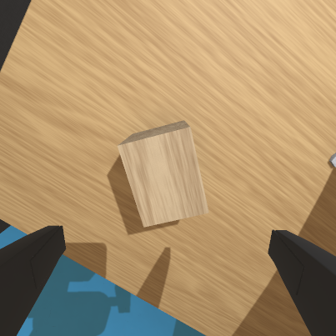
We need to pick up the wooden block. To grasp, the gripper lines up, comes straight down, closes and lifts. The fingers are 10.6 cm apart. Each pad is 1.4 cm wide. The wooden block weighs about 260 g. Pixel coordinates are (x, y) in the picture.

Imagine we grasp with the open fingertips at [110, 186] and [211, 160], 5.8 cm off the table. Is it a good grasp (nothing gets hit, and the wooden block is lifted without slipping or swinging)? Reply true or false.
true
